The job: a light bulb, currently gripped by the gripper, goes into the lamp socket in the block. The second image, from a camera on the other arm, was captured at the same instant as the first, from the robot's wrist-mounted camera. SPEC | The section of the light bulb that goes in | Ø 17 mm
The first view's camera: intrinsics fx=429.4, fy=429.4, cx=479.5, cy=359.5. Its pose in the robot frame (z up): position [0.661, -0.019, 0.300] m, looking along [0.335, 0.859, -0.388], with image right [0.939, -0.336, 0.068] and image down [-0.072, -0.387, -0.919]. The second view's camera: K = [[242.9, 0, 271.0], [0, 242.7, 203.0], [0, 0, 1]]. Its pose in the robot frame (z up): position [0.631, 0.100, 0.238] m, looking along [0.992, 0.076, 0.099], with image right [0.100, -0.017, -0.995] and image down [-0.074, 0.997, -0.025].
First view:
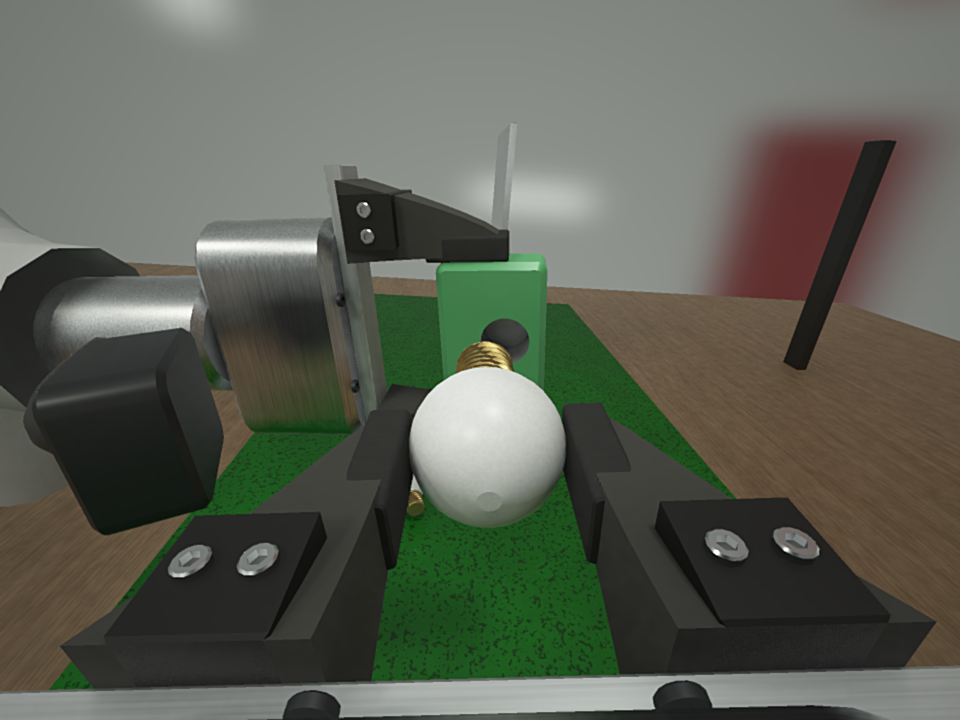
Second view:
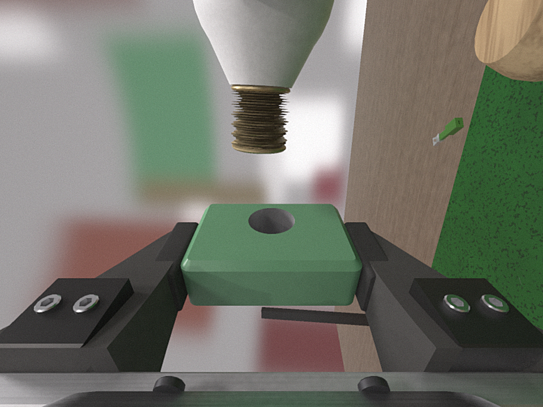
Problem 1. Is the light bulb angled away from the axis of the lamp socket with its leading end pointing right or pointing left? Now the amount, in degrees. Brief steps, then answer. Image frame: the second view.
Leading end at (259,148)
30 mm back along its center line: (262,29)
If it were straight, that would be at (256,27)
The difference has a component of 6.3 px right
At about 4.04 px/mm, that's 6.3 / 4.04 = 1.6 mm
Its tail end leans asin(1.6 / 30) = 3° that way, so its leading end points left
So: left, 3°
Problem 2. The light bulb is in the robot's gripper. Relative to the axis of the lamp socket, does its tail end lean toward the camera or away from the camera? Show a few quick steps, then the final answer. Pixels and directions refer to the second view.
If it were straight, the light bulb would be seen about 73° from end-on
It's seen about 79° from end-on
Its tail end leans 79 - 73 = 6° away from the camera, so its leading end points toward the camera
So: away
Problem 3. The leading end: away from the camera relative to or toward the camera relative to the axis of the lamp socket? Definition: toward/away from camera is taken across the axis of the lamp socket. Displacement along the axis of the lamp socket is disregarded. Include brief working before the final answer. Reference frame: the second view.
The second view: leading end at (259,148), lamp socket at (271,219)
The first view: leading end at (484,365), lamp socket at (504,341)
Let g be the gap along the axis, d the offset away from the second view's camera, and s the offset to the right in the second view
s ≈ -3.8 mm
In the second view it looks 21.6 mm out along the axis: 0.83 g + 0.56 d + 0.01 s = 21.6
In the first view it looks -4.9 mm across the axis (right is positive): 0.99 d + 0.17 s = -4.9
Solving: g = 29.0 mm, d = -4.3 mm
So: toward
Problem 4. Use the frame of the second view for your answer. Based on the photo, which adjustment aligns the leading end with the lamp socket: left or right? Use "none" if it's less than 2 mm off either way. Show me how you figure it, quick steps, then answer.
Leading end at (259,148), lamp socket at (271,219)
Gap along the axis ≈ 29.1 mm
Pushed straight in, it lands at (261,226)
Its miss has a component of 10.3 px left
Scale that way ≈ 2.69 px/mm
Offset = 10.3 / 2.69 = 3.8 mm
So: right
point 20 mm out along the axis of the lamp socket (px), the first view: (501,364)
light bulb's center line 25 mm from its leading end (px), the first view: (486,412)
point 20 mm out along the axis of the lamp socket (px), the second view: (271,170)
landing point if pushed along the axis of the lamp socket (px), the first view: (492,331)
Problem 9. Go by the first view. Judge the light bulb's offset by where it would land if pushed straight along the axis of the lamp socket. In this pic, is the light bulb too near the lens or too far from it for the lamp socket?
Too near
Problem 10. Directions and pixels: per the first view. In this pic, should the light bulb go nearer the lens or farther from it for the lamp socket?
Farther
